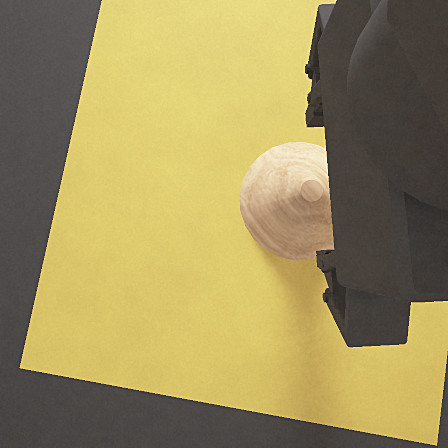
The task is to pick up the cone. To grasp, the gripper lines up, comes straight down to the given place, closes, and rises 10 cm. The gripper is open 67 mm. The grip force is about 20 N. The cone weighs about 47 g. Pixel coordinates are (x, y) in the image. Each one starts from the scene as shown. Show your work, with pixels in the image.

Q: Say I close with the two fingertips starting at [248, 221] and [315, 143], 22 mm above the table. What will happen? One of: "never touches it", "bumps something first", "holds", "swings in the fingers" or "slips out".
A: Way in: clear.
The fingers overlap it by 14 mm from their tips.
They meet a corner or a slope.
That's too steep for friction to hold.
Answer: slips out

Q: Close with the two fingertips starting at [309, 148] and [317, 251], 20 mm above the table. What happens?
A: Way in: clear.
The fingers overlap it by 16 mm from their tips.
They meet a corner or a slope.
That's too steep for friction to hold.
Answer: It slips out of the fingers as they lift.
